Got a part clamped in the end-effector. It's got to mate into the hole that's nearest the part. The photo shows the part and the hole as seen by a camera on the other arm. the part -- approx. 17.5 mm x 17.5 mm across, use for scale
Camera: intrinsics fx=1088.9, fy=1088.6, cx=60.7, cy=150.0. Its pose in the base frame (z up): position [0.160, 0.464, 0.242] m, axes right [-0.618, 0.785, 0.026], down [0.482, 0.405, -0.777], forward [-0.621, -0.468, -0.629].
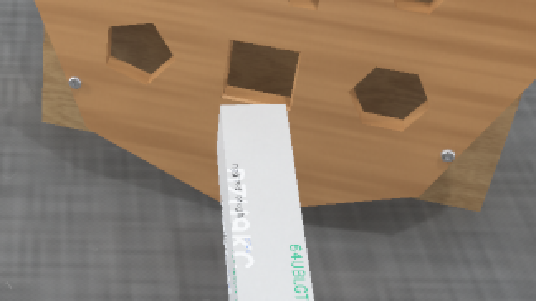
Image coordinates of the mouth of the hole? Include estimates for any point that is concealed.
[260, 75]

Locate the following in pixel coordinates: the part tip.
[249, 124]

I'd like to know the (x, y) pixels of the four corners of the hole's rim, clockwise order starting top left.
[231, 41], [299, 53], [288, 108], [223, 96]

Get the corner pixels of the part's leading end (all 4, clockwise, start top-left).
[223, 104], [281, 104], [275, 142], [219, 143]

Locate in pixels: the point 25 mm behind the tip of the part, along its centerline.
[257, 194]

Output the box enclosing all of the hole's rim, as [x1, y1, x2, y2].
[223, 41, 299, 108]

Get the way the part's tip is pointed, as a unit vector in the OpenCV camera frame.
[0.03, -0.75, 0.66]

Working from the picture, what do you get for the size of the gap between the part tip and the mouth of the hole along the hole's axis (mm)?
28.4

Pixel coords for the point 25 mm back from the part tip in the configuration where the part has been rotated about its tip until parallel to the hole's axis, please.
[234, 179]

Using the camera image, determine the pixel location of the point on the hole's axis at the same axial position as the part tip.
[244, 131]

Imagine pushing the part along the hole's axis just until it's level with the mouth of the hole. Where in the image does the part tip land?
[265, 68]

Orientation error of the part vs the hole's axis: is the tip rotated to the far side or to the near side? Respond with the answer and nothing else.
near side

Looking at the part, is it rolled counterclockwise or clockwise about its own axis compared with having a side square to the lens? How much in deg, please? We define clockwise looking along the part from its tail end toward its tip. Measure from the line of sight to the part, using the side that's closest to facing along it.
9° clockwise

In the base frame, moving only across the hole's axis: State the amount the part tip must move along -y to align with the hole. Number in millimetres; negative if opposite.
1.0

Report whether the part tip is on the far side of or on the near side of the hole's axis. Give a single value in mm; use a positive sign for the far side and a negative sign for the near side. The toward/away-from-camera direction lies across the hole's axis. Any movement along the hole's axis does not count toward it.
-2.8

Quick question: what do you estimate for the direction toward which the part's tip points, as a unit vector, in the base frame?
[-0.79, -0.59, 0.17]

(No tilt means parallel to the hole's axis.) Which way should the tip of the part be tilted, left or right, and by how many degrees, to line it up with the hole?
Right, 16 degrees

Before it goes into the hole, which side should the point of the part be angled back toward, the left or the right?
It should be angled back toward the right.

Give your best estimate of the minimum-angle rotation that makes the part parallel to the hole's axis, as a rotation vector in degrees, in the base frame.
[4, -9, -15]

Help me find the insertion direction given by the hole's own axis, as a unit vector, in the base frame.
[-0.93, -0.36, 0.00]
